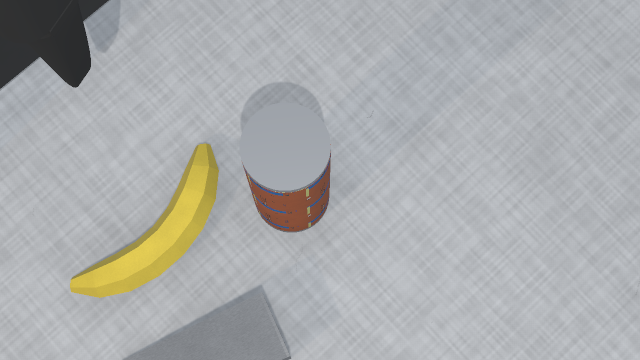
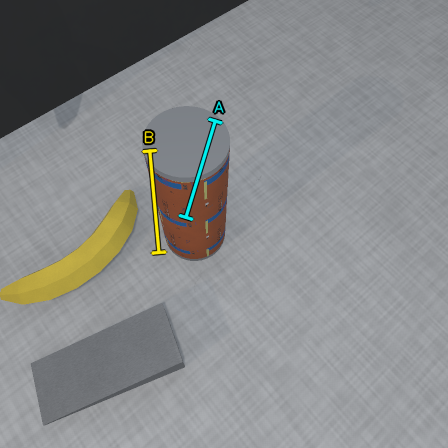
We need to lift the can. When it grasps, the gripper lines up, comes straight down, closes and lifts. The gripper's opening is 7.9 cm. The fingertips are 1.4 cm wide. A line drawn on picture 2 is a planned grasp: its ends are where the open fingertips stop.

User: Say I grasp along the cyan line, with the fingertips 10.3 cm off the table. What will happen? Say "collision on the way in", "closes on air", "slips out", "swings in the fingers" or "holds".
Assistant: holds
